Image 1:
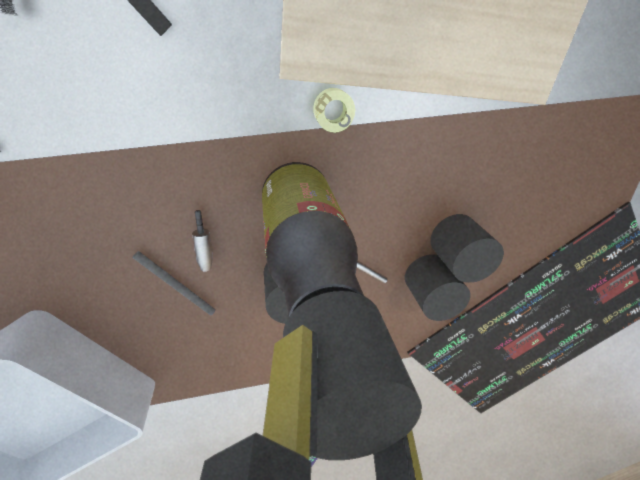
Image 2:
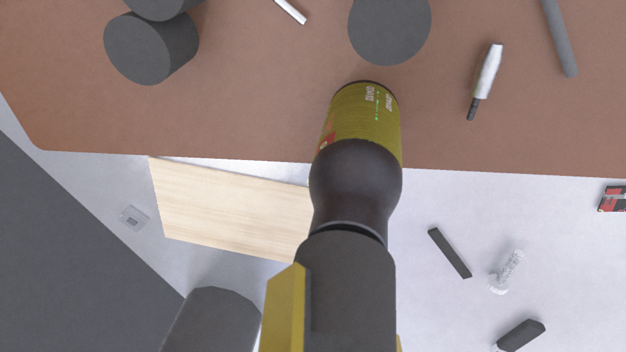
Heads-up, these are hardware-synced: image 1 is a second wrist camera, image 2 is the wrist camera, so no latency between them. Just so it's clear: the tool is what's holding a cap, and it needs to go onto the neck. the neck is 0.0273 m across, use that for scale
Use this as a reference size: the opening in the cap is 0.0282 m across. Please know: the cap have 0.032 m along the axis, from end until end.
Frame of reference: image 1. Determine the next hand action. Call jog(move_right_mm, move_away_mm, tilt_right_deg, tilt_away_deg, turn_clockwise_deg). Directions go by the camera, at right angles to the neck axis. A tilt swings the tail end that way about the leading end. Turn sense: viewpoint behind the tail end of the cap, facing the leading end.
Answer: jog(0.0, 0.0, 0, 0, 0)
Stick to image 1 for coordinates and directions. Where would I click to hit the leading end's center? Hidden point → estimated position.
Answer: (332, 329)
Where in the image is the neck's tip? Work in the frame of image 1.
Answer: (329, 317)
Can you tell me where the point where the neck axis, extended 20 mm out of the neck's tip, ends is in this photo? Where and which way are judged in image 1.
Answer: (342, 365)
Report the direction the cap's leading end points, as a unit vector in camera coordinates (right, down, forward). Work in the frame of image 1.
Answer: [-0.18, -0.51, 0.84]
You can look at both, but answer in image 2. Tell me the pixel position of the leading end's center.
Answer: (344, 265)
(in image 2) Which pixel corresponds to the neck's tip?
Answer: (346, 251)
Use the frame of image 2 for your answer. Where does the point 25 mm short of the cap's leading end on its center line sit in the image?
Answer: (334, 340)
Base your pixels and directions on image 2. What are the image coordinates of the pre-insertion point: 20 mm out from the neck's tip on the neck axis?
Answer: (339, 304)
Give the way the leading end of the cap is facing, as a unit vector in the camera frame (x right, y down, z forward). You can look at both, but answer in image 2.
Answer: [0.18, -0.60, 0.78]
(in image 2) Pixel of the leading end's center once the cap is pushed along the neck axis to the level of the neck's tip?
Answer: (345, 251)
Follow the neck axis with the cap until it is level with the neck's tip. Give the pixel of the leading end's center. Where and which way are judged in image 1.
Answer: (329, 317)
